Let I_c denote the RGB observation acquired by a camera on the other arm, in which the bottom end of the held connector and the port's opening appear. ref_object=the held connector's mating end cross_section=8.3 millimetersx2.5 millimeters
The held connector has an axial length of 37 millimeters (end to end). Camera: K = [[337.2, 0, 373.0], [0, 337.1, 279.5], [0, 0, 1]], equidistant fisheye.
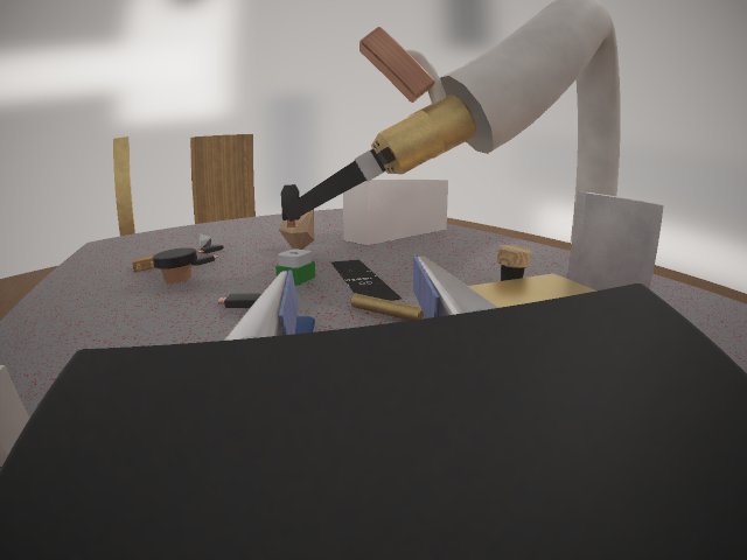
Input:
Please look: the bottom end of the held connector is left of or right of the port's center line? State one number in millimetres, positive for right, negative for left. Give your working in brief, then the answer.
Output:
Tip at [291, 227], port at [294, 252]
Gap along the axis ≈ 22.8 mm
Pushed straight in, it lands at [293, 252]
Its miss has a component of 1.0 px left
Scale that way ≈ 1.13 px/mm
Offset = 1.0 / 1.13 = 0.9 mm
So: -0.9

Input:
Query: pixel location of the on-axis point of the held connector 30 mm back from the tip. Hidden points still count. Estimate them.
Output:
[290, 192]

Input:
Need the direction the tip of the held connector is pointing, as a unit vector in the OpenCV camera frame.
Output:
[0.00, 0.94, 0.35]

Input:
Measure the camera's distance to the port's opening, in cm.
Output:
29.9 cm

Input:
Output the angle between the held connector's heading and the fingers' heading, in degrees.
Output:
60°

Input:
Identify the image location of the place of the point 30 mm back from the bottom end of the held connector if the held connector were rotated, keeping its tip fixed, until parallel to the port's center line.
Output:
[290, 192]
